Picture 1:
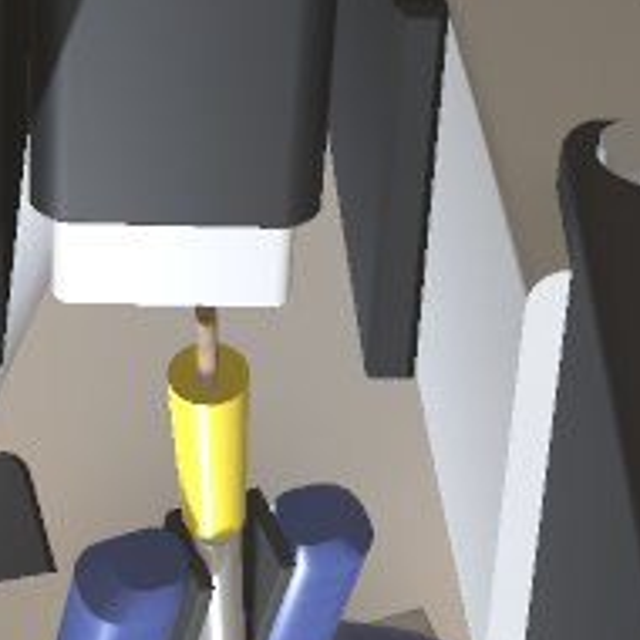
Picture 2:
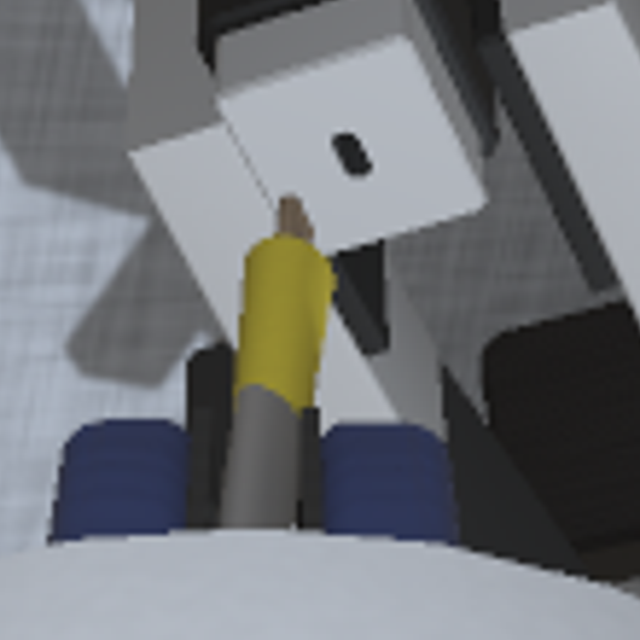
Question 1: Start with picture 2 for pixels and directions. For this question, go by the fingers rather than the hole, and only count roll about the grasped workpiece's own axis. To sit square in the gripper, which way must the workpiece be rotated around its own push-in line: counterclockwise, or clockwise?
It must be rotated clockwise, by 22 degrees.

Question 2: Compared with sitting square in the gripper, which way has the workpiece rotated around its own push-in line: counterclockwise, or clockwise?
It has rotated counterclockwise, by 22 degrees.

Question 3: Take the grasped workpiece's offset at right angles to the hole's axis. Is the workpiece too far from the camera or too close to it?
Too close to the camera, by 2.4 mm.

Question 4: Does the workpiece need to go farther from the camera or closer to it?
Farther from the camera, by 2.4 mm.

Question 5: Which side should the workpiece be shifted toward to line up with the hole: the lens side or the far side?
the far side

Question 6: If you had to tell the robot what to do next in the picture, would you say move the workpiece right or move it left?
I'd say move it right.

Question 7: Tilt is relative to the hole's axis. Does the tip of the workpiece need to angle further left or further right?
Further left

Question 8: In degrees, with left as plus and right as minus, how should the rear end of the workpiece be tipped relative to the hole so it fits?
-5°

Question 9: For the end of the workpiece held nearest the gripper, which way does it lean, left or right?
left
